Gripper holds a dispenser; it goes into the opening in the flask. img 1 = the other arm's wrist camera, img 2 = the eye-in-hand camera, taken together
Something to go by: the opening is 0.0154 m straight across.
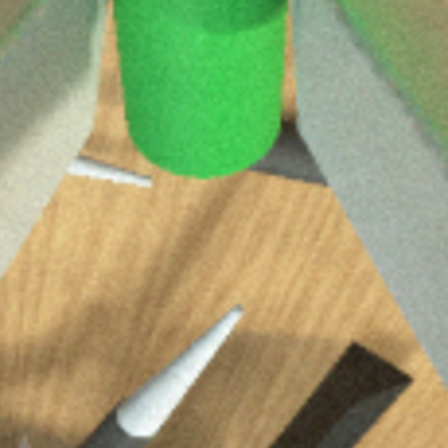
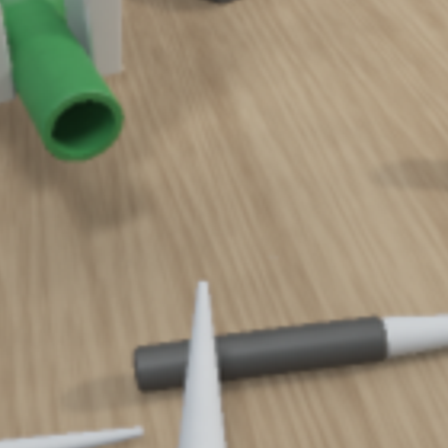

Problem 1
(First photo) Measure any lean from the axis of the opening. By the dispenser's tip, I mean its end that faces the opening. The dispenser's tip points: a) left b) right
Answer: b

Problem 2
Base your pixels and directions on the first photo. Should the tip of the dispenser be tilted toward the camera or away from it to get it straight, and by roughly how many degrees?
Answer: Toward the camera, 5°

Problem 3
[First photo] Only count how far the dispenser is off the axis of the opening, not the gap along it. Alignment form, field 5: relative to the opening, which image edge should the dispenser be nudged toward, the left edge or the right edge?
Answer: Left edge

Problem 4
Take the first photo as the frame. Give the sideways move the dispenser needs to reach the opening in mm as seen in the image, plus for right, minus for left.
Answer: -5 mm

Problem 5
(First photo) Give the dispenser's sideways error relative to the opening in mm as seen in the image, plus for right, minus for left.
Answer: +5 mm
